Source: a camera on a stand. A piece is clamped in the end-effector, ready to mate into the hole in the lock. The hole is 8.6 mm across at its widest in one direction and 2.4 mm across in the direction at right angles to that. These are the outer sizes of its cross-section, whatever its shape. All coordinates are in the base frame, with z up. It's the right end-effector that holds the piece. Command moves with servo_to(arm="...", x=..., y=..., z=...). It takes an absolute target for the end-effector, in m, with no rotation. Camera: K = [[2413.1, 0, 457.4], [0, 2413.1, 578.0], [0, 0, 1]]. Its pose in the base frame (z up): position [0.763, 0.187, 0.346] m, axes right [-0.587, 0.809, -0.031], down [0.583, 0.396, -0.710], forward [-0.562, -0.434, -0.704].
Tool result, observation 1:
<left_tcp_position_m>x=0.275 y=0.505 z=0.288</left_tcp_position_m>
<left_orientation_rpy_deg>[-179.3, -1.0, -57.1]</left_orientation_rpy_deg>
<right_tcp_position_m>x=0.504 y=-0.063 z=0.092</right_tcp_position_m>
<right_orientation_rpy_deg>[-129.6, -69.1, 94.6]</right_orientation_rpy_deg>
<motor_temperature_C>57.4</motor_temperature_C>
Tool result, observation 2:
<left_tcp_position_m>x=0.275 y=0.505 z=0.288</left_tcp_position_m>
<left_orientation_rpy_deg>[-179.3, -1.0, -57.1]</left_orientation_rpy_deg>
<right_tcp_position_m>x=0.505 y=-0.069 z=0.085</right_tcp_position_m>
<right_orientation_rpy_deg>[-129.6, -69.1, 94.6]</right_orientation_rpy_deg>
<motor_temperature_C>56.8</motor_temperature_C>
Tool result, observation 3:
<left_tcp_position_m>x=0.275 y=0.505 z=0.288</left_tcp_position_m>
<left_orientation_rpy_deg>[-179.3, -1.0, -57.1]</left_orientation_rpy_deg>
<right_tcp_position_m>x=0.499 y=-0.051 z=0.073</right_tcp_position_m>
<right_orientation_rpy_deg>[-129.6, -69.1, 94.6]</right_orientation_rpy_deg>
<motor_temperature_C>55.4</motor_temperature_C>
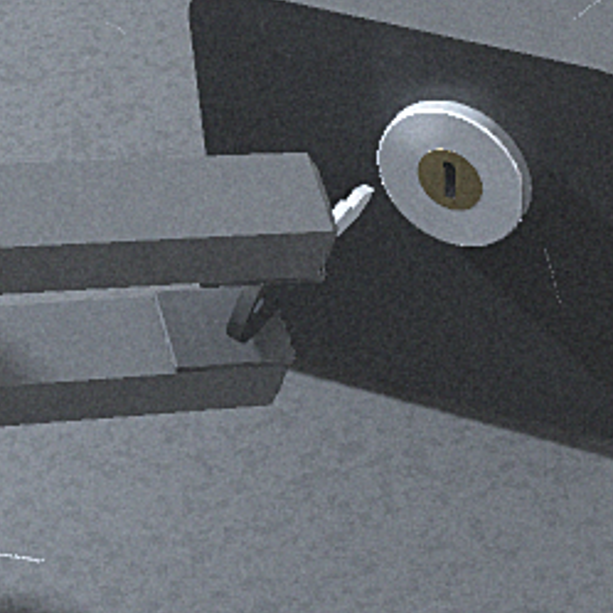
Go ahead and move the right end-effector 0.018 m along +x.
servo_to(arm="right", x=0.517, y=-0.051, z=0.073)

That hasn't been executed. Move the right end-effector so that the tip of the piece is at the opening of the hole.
servo_to(arm="right", x=0.487, y=-0.039, z=0.073)
